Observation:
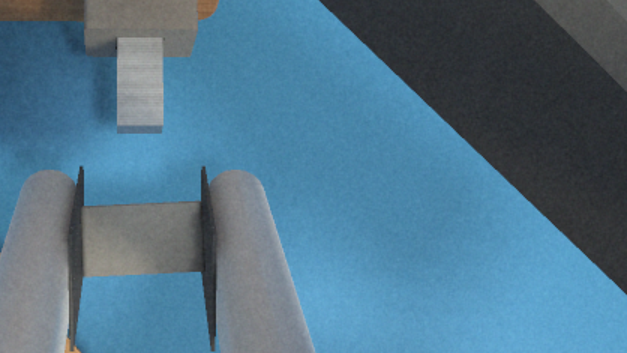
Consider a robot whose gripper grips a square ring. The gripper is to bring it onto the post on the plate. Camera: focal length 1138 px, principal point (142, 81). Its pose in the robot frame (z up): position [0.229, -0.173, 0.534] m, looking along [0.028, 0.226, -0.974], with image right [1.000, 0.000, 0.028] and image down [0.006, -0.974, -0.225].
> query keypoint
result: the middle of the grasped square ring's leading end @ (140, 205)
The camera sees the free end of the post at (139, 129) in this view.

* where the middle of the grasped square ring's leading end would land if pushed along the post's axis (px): (140, 123)
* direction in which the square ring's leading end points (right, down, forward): [-0.05, -0.99, 0.15]
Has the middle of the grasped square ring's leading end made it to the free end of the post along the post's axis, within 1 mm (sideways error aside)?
no
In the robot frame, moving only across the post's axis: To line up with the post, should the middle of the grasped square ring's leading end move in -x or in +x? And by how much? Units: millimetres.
-x, 0.1 mm
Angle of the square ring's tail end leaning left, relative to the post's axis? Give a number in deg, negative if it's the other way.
-3
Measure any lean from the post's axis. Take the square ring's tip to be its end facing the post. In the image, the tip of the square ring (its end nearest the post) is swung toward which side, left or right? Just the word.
left
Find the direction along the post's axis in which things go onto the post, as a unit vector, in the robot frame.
[0.00, 1.00, 0.00]
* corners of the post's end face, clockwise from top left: (117, 125), (163, 125), (161, 134), (116, 133)
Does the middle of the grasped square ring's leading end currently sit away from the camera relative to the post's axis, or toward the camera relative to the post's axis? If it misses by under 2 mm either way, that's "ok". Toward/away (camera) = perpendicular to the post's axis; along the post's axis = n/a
toward
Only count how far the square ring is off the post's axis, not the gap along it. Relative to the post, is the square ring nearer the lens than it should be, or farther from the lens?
Nearer
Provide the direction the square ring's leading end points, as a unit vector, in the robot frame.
[-0.05, 1.00, 0.08]
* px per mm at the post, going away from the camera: 1.1
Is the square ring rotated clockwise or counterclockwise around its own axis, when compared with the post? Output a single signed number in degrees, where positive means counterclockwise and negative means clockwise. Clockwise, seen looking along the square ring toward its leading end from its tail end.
2
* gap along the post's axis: 13.3 mm
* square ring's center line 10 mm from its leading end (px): (143, 269)
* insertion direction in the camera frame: [0.00, -0.97, 0.23]
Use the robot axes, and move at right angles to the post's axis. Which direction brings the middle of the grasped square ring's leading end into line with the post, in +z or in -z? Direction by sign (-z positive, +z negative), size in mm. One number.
5.8
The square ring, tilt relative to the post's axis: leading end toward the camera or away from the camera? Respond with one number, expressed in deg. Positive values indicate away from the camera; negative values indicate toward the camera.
-4
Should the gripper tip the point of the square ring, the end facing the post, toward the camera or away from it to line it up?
Away from it
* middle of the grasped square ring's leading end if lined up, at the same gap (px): (139, 210)
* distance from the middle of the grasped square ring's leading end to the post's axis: 5.8 mm
